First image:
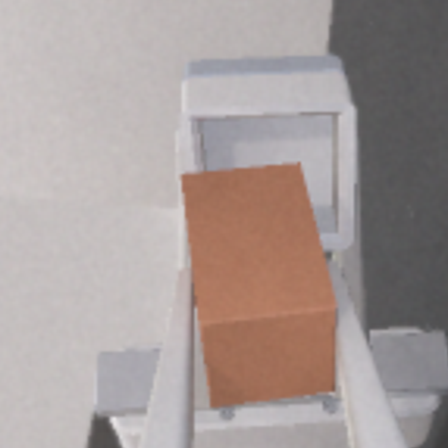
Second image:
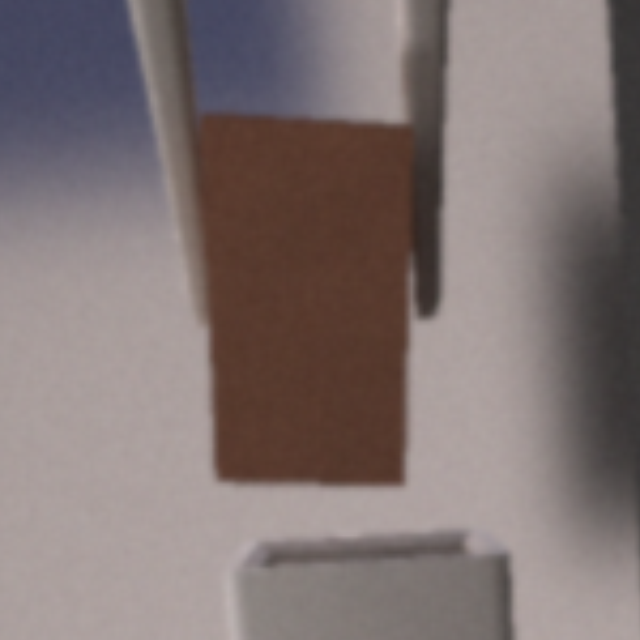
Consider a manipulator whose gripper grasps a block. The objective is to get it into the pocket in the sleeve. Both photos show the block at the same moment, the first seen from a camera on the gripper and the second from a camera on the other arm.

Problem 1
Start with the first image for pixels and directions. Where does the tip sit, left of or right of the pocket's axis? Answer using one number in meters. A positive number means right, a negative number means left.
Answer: -0.0059

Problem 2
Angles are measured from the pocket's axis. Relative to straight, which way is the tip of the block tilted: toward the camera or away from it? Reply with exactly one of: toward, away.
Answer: toward

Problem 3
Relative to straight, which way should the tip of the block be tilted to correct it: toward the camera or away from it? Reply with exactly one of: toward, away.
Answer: away

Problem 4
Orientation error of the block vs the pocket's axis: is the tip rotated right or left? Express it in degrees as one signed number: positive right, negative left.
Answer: -4

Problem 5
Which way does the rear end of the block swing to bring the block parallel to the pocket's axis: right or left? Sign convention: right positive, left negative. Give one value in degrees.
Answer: -4
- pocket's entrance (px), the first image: (272, 183)
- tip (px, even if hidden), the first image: (244, 213)
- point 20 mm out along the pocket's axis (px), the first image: (277, 238)
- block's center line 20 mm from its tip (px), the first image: (257, 285)
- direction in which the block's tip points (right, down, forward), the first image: [-0.18, -0.77, 0.61]
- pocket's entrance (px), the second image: (366, 547)
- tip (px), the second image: (313, 467)
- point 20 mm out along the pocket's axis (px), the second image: (354, 383)
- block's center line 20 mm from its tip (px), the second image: (311, 295)
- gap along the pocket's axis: 0.0103 m
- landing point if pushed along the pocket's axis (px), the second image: (319, 550)
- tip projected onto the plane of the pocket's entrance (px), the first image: (242, 186)

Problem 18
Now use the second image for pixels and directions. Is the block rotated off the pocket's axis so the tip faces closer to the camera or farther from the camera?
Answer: farther

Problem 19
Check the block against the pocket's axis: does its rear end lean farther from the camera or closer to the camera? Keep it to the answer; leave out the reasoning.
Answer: closer
